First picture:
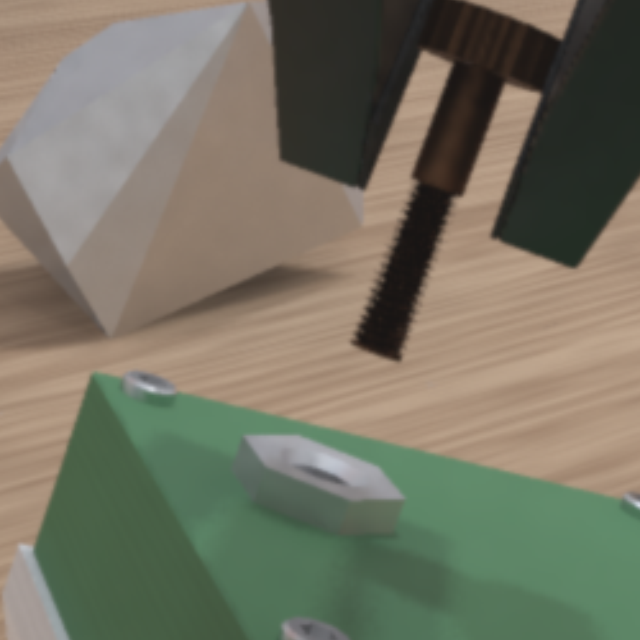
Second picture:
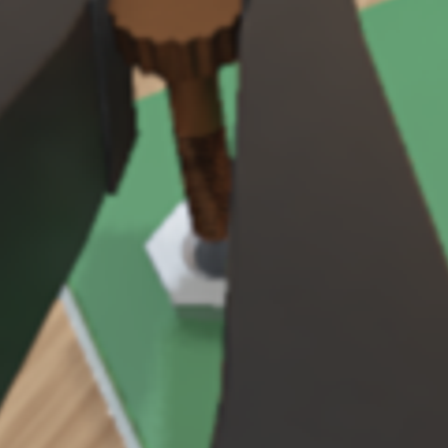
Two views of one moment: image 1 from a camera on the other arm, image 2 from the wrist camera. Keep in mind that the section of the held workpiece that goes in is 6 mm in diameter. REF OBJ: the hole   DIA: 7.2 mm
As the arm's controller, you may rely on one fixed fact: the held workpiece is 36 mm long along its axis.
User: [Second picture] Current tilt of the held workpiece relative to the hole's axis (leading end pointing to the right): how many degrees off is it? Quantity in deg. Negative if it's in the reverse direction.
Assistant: -2
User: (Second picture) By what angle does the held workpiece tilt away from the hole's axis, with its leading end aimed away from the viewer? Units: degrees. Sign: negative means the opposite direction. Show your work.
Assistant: If it were straight, the held workpiece would be seen about 33° from end-on
It's seen about 40° from end-on
Its rear end leans 40 - 33 = 7° away from the viewer, so its leading end points toward the viewer
Answer: -7
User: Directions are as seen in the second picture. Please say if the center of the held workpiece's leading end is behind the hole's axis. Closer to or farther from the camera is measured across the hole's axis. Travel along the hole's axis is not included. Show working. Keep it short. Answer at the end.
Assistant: The second picture: leading end at x=214, y=223, hole at x=219, y=248
The first picture: leading end at x=375, y=352, hole at x=323, y=466
Let g be the gap along the axis, d the offset away from the second picture's camera, and s the offset to the right in the second picture
s ≈ 0.0 mm
In the second picture it looks 2.9 mm out along the axis: 0.53 g + 0.85 d = 2.9
In the first picture it looks 12.8 mm out along the axis: 0.96 g + 0.26 d + 0.05 s = 12.8
Solving: g = 14.9 mm, d = -5.9 mm
Answer: No
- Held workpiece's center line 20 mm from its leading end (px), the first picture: x=443, y=169
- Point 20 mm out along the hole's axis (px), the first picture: x=386, y=293
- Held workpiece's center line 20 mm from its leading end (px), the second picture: x=196, y=105
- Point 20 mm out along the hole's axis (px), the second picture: x=201, y=159
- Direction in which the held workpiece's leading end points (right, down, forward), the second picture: [0.06, 0.76, 0.65]
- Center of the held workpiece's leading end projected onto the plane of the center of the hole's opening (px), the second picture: x=227, y=287
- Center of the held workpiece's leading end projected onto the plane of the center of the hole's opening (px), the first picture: x=327, y=483
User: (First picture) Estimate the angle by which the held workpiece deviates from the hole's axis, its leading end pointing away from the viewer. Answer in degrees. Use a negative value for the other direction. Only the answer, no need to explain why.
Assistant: -7
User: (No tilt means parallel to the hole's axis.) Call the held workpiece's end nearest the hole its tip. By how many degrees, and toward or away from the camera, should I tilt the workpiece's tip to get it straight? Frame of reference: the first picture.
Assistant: 7 degrees, away from the camera.
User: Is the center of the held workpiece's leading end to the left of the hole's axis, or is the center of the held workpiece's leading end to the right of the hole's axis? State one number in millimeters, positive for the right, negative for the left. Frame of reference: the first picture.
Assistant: 1.0
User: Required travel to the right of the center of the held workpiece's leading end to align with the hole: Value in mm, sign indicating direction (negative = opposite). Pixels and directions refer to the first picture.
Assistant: -1.0
